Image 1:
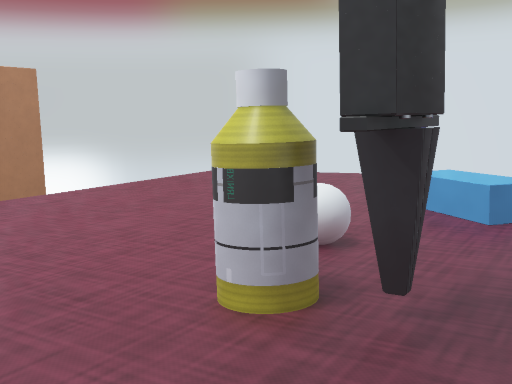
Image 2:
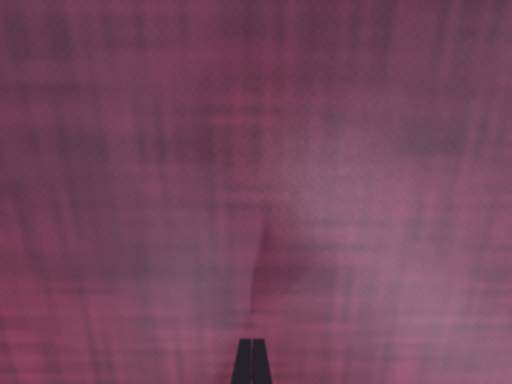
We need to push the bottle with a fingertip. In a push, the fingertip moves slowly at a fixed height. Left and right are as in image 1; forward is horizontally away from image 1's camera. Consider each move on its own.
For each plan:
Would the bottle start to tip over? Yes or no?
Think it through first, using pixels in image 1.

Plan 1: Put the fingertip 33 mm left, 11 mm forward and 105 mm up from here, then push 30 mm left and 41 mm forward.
Center of mass: [265, 205]
Path: [323, 78] to [261, 86]
The push is 119 mm up, and the edge of the base is 29 mm past the center of mass.
Tipping takes table friction over about 0.2, and most tables have more.
Answer: Yes

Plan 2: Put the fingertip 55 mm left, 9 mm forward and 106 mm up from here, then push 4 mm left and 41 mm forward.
Center of mass: [265, 205]
Path: [278, 77] to [267, 84]
The push is 120 mm up, and the edge of the base is 29 mm past the center of mass.
Tipping takes table friction over about 0.2, and most tables have more.
Answer: Yes
